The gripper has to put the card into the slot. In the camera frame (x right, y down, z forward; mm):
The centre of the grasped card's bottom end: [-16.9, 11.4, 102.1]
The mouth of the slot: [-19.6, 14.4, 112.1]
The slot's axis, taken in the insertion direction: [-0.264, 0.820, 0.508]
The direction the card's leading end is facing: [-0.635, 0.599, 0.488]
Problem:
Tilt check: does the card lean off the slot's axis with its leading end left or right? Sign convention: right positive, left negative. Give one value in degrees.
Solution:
-24
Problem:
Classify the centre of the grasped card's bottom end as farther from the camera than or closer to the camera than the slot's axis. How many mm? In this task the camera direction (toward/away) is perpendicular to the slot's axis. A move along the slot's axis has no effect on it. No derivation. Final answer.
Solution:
Closer, 6.9 mm
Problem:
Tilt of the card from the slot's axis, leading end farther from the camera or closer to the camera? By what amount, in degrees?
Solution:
Farther, 6 degrees
